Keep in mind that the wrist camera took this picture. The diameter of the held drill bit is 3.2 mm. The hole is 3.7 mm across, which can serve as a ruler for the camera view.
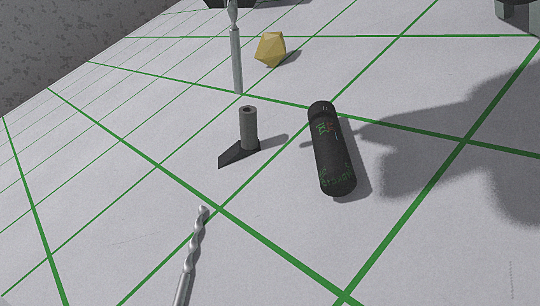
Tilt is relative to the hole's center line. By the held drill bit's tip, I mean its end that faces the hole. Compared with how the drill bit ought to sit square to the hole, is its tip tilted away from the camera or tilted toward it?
Away from the camera
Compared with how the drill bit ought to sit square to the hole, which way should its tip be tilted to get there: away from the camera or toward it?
Toward it
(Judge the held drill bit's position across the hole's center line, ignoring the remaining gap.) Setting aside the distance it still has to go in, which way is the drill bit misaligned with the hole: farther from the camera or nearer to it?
Nearer
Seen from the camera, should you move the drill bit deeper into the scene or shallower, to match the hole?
Deeper
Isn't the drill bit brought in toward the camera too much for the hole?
Yes
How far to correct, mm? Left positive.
-2.8 mm
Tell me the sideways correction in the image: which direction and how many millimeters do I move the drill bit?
Right, 2.8 mm
